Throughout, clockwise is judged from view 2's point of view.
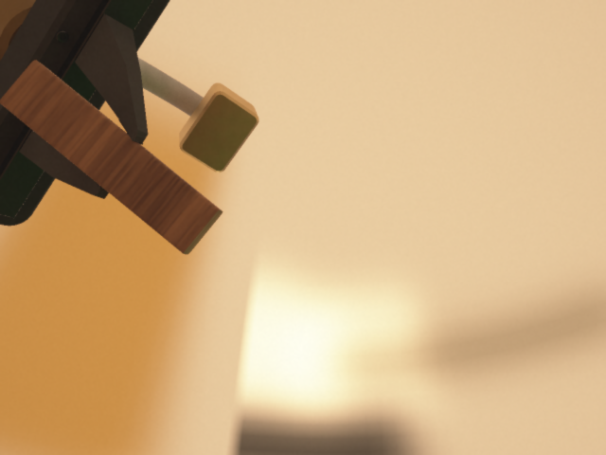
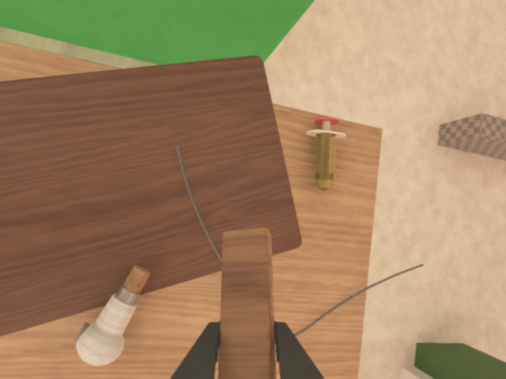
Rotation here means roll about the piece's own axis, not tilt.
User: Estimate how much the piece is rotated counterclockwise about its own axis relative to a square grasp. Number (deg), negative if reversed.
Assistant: +16.3
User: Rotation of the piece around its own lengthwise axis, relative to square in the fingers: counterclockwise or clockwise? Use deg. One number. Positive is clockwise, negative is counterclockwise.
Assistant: -16.3
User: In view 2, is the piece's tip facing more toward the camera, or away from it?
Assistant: away
